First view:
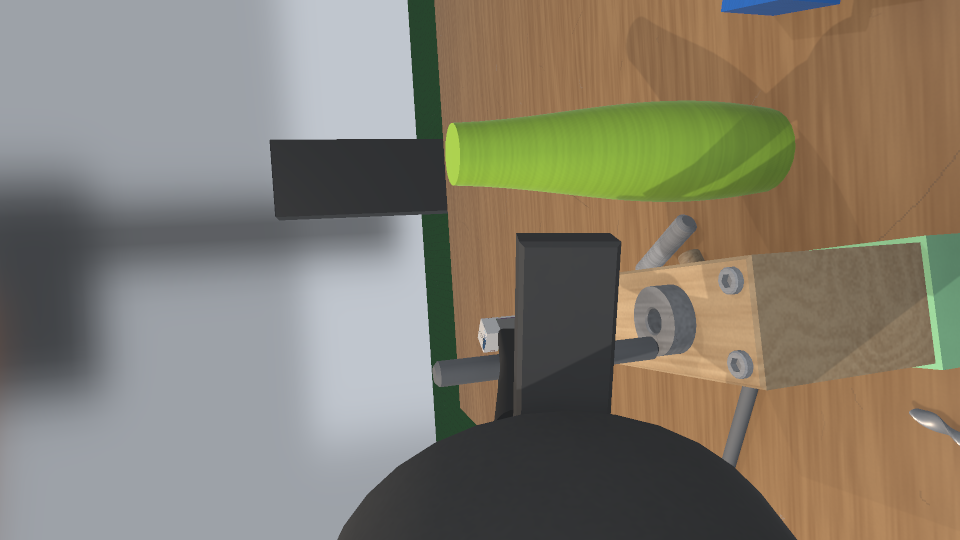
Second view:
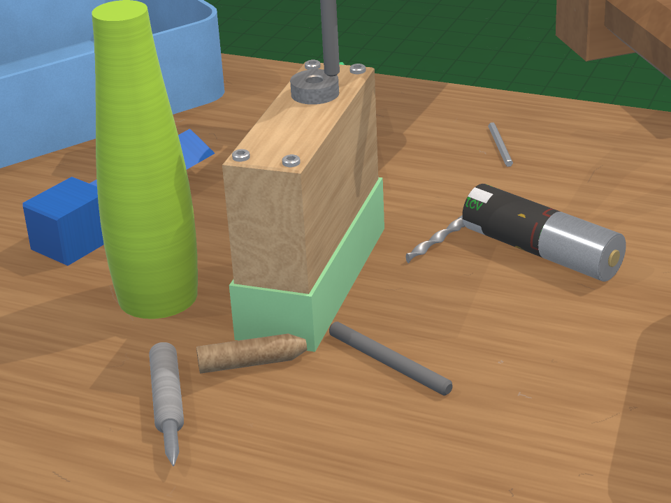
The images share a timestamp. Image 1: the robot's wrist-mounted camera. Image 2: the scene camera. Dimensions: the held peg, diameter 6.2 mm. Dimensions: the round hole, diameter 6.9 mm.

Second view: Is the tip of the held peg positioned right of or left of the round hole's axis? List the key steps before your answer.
Tip at [332, 74], round hole at [314, 79]
Gap along the axis ≈ 1.8 mm
Pushed straight in, it lands at [332, 78]
Its miss has a component of 18.1 px right
Scale that way ≈ 2.51 px/mm
Offset = 18.1 / 2.51 = 7.2 mm
Answer: Right
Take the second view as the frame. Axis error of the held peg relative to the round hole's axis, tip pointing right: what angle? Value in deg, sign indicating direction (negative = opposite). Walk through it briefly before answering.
Tip at [332, 74]
30 mm back along its center line: [328, 3]
If it were straight, that would be at [328, 3]
The difference has a component of 0.0 px right
At about 2.59 px/mm, that's 0.0 / 2.59 = 0.0 mm
Its rear end leans asin(0.0 / 30) = 0° that way
Answer: 0
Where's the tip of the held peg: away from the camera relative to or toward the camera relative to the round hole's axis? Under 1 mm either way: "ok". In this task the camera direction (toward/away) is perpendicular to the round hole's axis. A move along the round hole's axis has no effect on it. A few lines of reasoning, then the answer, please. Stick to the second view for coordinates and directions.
The second view: tip at [332, 74], round hole at [314, 79]
The first view: tip at [654, 347], round hole at [653, 321]
Let g be the gap along the axis, d the offset away from the second view's camera, and s the offset to the right in the second view
s ≈ 7.2 mm
In the second view it looks 1.5 mm out along the axis: 0.91 g + 0.41 d = 1.5
In the first view it looks 0.6 mm out along the axis: 0.84 g - 0.53 d - 0.14 s = 0.6
Solving: g = 1.8 mm, d = -0.2 mm
Answer: ok
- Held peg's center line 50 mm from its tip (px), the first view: [476, 369]
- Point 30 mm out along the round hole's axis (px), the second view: [309, 8]
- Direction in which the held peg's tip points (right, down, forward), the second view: [0.05, 0.85, 0.52]
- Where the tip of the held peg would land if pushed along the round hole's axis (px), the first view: [660, 346]
